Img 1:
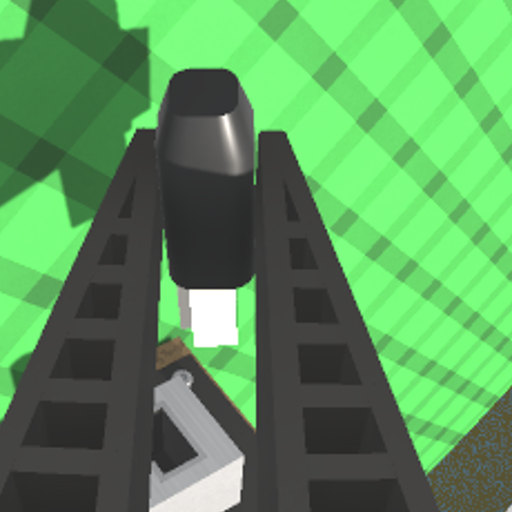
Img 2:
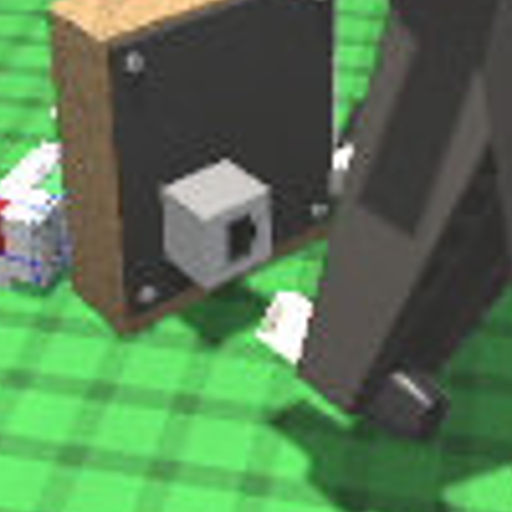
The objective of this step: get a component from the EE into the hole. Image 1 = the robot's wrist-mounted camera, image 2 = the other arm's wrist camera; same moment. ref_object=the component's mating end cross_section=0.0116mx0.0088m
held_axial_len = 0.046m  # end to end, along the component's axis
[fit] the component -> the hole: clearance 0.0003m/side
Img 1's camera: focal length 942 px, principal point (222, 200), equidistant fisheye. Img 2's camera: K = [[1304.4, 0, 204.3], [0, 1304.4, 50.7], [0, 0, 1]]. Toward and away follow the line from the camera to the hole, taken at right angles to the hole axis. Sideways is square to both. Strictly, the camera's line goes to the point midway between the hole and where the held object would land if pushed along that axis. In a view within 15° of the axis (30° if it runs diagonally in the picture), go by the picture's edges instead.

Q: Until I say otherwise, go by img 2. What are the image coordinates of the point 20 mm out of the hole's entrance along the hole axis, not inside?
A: (291, 278)

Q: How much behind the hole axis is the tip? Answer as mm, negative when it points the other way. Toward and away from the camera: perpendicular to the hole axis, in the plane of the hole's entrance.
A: -6.6

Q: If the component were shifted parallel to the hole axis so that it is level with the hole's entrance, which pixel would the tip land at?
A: (203, 257)

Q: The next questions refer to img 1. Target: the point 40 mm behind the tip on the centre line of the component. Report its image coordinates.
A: (205, 129)

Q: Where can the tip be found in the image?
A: (215, 316)

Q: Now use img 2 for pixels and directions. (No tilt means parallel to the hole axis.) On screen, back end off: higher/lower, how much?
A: Higher, 3.2°

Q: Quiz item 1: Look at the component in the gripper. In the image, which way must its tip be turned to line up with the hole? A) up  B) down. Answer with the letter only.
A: A

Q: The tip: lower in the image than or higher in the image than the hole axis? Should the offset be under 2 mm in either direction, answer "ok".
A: Lower

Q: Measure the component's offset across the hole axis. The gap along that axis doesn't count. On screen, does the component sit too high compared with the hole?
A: No

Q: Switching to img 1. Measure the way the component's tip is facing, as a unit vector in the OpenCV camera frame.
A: [0.03, 0.69, 0.72]

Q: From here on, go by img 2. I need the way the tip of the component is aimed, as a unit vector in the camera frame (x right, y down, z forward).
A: [-0.66, -0.34, 0.67]

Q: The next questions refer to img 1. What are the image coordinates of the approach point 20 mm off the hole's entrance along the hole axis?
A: (159, 375)

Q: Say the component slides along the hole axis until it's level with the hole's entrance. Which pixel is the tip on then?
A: (212, 411)

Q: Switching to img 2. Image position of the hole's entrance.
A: (238, 239)

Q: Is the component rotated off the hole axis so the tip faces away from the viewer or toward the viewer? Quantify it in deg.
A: Toward, 2.3°

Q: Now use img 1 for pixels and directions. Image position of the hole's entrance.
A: (162, 440)

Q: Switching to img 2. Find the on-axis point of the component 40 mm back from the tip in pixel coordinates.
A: (408, 405)

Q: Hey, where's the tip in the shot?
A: (275, 314)

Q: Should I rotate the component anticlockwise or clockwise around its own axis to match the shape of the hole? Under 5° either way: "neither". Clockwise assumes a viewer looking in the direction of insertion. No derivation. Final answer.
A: Anticlockwise
